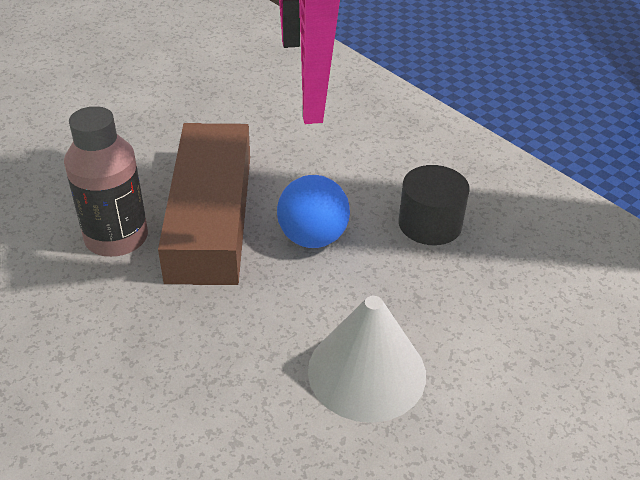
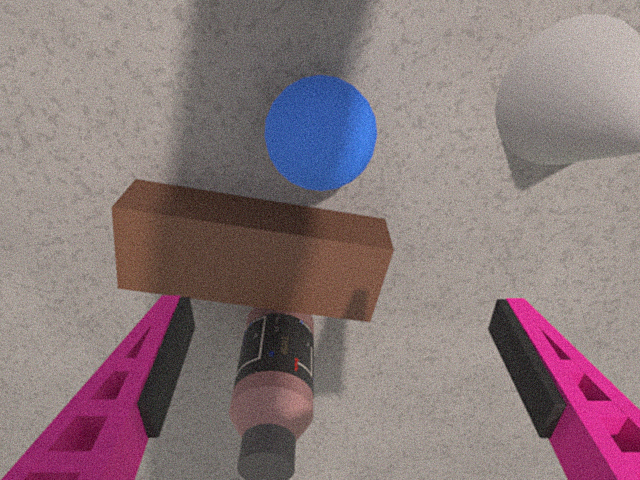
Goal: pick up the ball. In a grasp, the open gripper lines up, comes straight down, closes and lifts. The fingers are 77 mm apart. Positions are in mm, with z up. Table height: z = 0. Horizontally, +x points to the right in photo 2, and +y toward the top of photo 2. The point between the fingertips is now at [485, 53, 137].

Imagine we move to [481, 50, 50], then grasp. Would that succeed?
No.
